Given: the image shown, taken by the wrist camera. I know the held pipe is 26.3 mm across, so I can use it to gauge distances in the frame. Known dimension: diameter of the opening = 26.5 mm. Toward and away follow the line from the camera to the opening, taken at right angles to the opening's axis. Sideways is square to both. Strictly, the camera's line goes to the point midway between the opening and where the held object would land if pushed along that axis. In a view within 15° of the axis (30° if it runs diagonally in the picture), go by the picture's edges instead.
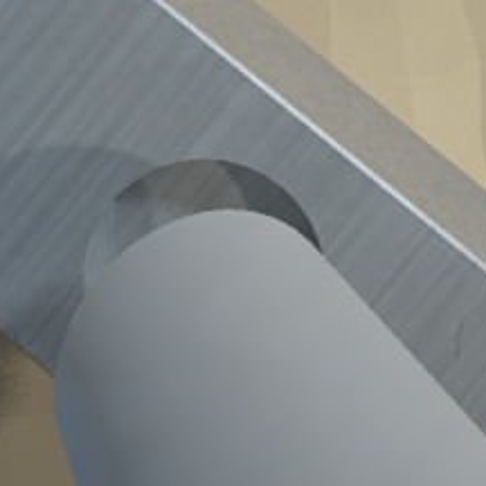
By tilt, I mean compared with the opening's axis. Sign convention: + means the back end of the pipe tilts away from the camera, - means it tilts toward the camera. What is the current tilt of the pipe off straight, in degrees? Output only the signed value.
-10
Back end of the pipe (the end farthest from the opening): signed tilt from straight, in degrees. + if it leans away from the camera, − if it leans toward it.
-10°
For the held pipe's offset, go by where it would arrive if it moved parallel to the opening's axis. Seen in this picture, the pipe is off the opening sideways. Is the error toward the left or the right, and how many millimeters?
Toward the right, 3 mm
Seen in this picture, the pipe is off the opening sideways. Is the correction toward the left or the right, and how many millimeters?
Toward the left, 3 mm
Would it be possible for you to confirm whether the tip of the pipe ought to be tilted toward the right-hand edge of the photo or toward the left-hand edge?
It ought to be tilted toward the right-hand edge.
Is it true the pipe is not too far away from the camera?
Yes
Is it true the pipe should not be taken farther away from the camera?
No
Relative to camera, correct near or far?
Far
